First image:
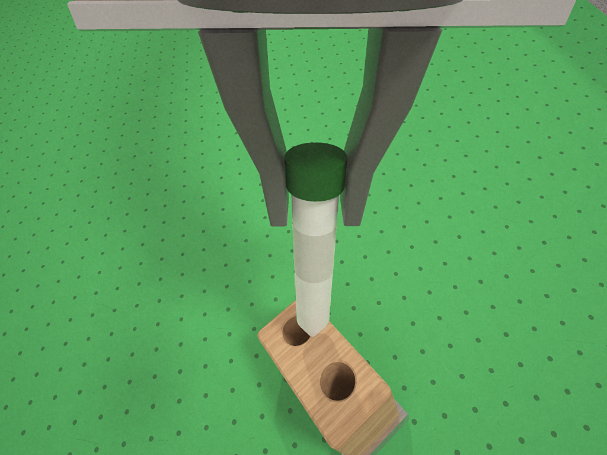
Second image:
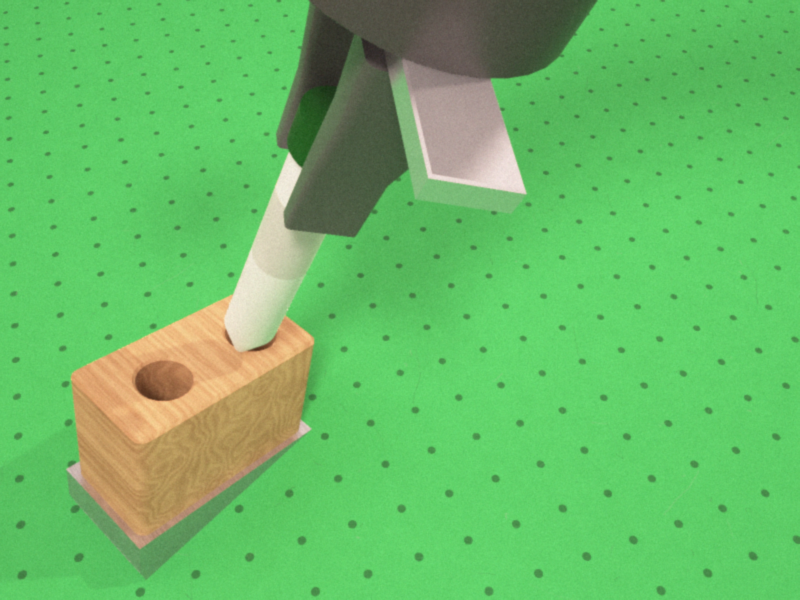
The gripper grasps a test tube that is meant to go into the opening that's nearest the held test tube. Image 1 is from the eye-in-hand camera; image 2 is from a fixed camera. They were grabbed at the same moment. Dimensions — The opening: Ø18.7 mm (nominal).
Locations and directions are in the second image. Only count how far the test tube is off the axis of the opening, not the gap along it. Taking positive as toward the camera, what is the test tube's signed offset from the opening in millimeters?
+11.0 mm
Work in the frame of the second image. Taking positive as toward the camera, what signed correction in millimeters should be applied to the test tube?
-11.0 mm
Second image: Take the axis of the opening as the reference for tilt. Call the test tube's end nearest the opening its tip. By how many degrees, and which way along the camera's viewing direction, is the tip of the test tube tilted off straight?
16° away from the camera
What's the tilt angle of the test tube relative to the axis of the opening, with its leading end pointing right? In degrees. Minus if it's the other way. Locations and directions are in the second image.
-10
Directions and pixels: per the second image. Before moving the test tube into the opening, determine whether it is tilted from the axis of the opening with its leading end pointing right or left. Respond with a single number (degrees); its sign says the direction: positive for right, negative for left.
-10
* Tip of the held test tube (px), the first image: (312, 333)
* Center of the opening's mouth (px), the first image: (296, 329)
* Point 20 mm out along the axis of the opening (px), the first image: (285, 315)
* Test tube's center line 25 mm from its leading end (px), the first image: (313, 307)
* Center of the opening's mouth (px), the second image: (251, 331)
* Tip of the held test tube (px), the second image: (240, 346)
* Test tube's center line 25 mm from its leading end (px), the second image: (257, 309)
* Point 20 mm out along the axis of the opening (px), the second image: (255, 289)
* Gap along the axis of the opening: 2.7 mm
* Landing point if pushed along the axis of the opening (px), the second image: (240, 352)
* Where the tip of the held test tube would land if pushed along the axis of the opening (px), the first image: (313, 335)
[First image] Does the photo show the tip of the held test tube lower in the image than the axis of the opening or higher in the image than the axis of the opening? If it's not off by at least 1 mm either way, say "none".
Lower
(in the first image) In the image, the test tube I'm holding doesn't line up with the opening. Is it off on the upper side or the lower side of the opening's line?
lower
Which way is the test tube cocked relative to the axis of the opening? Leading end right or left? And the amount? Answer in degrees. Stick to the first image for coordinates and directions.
Left, 17°
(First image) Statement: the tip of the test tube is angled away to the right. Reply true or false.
false
